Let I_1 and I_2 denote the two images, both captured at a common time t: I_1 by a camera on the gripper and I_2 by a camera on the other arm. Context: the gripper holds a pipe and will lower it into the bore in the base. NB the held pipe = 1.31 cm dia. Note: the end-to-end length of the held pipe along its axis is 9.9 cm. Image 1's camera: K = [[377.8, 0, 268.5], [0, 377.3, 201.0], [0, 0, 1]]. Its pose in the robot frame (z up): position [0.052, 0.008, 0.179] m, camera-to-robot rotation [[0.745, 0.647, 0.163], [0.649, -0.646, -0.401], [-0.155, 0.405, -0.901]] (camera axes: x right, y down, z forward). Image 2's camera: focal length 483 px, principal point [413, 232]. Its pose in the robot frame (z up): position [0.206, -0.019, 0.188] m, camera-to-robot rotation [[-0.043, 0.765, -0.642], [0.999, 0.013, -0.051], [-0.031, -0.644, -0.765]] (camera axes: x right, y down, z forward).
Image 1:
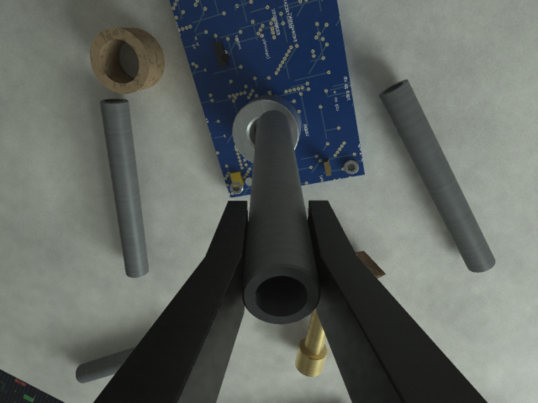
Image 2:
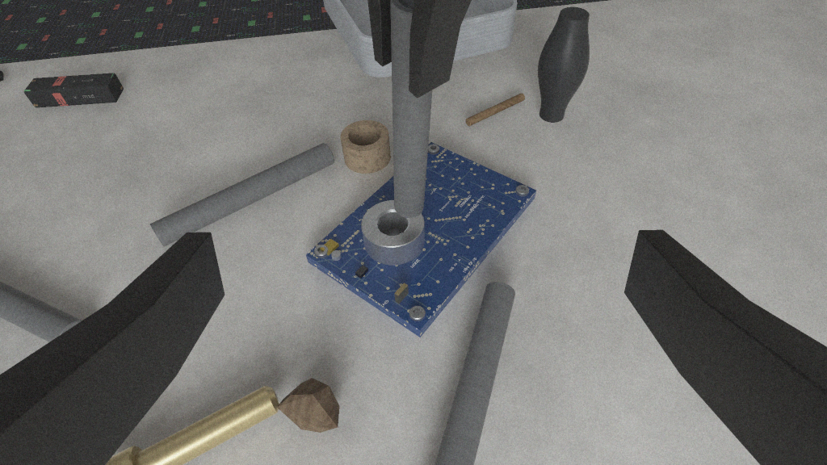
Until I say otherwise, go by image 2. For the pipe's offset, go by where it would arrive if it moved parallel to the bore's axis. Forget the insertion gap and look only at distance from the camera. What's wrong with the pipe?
Too close to the camera.
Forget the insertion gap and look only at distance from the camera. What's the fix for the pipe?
Move it away from the camera.
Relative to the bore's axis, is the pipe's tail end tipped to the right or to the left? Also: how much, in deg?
Right, 2°
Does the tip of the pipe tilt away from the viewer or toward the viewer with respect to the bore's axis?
Away
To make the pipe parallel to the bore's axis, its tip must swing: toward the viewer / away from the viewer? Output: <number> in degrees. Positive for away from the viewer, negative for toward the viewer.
-9
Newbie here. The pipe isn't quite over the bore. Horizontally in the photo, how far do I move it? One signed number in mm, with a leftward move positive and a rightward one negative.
+8.0 mm
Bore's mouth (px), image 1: [264, 134]
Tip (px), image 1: [273, 126]
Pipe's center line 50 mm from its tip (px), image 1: [275, 177]
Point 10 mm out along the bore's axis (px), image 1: [260, 140]
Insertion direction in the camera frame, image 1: [0.15, -0.40, 0.90]
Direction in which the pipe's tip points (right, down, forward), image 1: [0.00, -0.46, 0.89]
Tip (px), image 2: [409, 205]
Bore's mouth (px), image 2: [392, 222]
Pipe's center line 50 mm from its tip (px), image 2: [411, 126]
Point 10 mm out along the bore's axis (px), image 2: [391, 207]
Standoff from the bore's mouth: 11.3 mm
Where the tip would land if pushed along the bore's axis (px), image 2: [409, 222]
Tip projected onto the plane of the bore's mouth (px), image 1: [277, 120]
